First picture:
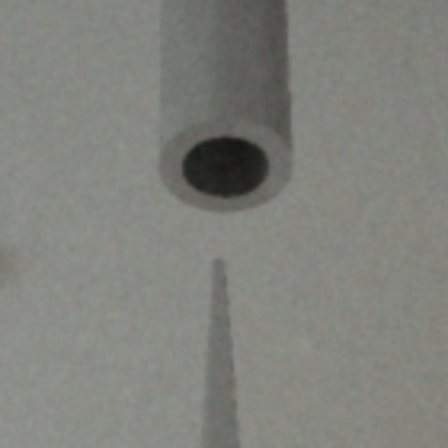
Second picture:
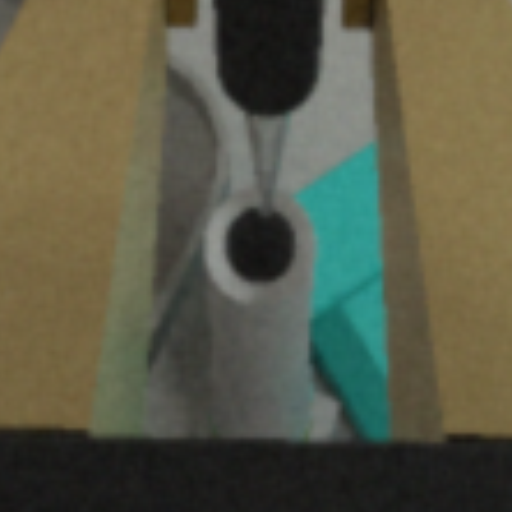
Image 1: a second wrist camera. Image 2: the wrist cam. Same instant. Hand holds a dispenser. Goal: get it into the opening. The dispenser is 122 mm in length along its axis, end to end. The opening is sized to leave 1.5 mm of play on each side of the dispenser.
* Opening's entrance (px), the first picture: (225, 168)
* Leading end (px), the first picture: (219, 262)
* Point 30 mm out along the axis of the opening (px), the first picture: (228, 407)
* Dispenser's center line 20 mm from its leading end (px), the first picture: (220, 428)
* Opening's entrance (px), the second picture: (260, 244)
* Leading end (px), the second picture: (266, 211)
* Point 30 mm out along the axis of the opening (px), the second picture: (259, 166)
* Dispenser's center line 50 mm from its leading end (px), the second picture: (268, 56)
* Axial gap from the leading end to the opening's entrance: 12.2 mm
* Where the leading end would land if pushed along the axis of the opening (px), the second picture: (266, 241)
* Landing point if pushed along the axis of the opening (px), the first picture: (218, 171)

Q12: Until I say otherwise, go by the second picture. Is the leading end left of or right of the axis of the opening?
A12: Right

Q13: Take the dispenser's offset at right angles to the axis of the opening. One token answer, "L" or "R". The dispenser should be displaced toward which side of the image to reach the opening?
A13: L
